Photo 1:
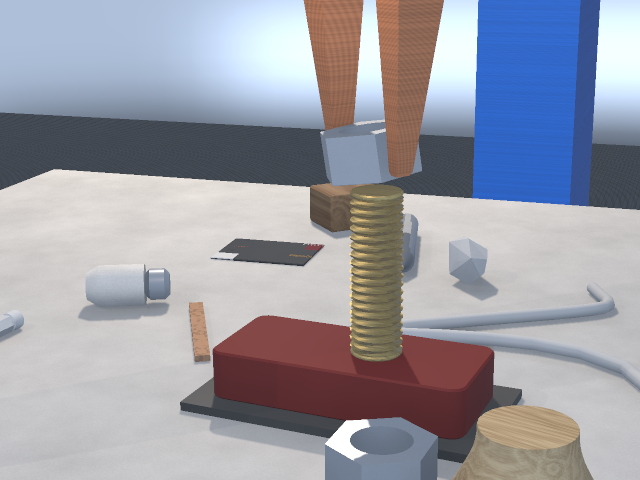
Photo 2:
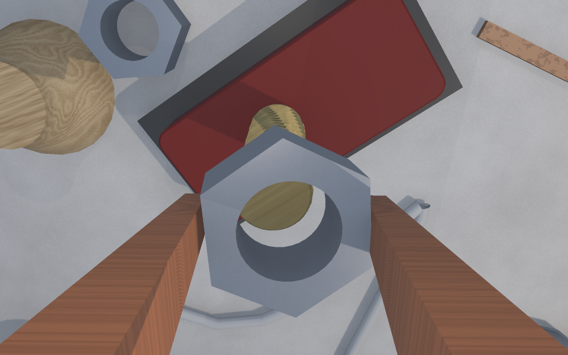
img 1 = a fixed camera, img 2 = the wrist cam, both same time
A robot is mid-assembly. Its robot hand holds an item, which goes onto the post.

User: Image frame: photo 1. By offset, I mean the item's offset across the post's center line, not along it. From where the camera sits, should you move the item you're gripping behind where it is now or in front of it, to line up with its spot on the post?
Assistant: In front

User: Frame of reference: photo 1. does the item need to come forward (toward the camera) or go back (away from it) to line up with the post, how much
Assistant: forward, 2.2 mm

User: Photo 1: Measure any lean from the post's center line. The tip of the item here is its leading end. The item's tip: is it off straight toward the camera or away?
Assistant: Toward, by 2°.

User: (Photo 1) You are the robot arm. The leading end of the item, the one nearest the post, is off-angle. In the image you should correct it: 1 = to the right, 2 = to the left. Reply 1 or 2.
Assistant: 2

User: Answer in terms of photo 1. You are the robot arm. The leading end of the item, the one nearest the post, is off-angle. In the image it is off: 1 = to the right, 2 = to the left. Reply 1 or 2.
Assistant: 1
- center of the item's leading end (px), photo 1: [373, 174]
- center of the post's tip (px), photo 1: [376, 190]
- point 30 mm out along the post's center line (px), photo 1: [377, 121]
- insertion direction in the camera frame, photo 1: [0.01, 0.96, 0.28]
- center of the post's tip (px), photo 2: [272, 195]
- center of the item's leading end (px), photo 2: [280, 205]
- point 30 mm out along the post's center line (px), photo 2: [268, 247]
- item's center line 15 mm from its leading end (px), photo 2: [287, 224]
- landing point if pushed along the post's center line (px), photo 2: [281, 195]
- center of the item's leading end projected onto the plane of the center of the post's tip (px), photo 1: [373, 189]

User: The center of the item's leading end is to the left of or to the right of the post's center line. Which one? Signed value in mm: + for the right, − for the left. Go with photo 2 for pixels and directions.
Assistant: 2.6

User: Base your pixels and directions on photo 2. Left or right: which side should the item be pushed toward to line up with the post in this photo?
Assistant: left
